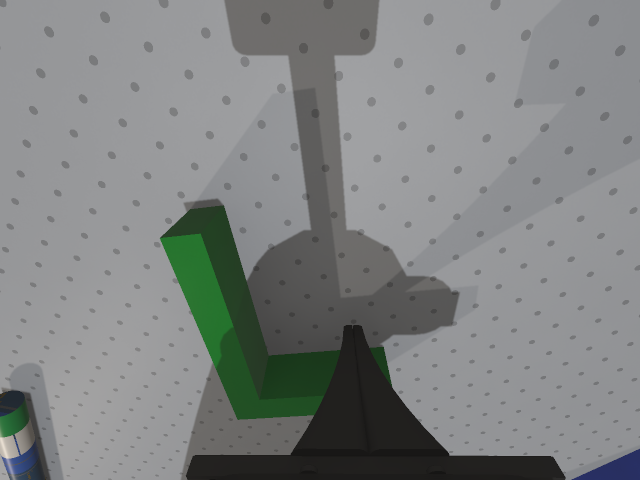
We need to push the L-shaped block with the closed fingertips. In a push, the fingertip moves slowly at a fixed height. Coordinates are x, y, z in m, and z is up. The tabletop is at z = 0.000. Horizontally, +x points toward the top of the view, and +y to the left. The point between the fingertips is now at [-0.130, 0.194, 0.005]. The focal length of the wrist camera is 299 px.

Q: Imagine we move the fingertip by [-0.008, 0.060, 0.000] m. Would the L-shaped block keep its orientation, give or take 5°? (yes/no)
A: yes

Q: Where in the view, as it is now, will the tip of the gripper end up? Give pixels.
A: [231, 338]

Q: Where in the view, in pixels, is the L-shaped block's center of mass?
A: [270, 346]

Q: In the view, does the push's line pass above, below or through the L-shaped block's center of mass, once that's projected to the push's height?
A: Through it

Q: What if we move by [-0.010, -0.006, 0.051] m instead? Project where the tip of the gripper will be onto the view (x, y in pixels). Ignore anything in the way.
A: [380, 456]

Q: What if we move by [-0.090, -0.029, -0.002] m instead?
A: [390, 432]

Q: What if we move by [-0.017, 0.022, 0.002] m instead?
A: [307, 354]
